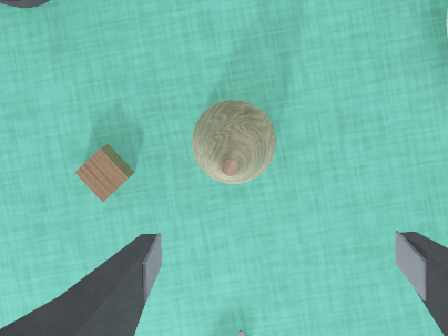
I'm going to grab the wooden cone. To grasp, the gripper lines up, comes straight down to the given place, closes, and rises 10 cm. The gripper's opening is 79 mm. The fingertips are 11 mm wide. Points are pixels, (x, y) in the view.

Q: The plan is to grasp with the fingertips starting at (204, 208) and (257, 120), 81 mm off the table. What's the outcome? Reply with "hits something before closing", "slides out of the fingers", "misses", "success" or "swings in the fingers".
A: success
